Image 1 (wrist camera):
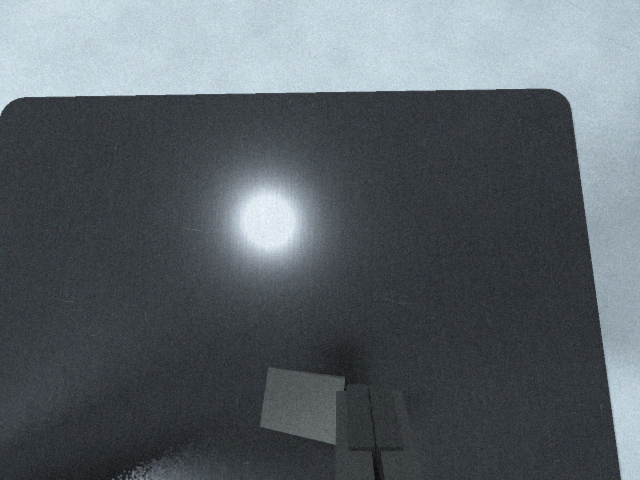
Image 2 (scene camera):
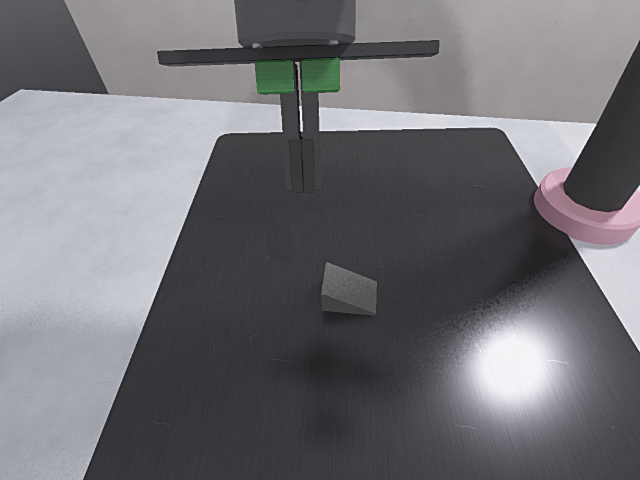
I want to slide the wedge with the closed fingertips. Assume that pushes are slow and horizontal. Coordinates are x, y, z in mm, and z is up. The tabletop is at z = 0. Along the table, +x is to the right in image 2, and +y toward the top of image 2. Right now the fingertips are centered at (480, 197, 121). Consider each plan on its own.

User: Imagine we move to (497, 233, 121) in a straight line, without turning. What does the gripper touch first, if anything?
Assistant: Nothing

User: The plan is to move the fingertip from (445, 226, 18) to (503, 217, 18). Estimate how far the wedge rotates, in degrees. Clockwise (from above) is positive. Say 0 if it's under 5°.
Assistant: 29

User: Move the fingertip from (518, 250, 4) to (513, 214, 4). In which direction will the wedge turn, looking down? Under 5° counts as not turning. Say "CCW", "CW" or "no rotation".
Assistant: CW

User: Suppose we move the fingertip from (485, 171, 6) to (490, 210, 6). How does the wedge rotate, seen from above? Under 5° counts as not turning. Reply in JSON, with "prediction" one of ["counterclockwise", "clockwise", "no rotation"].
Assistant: {"prediction": "clockwise"}

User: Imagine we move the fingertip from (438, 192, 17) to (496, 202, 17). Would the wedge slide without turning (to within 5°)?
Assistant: No.

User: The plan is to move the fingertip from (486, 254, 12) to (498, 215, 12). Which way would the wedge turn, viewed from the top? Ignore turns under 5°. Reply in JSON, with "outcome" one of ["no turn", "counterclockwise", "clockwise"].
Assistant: {"outcome": "counterclockwise"}

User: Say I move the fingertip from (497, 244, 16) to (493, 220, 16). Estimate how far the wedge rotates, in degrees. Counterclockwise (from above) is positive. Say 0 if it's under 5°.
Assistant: 19
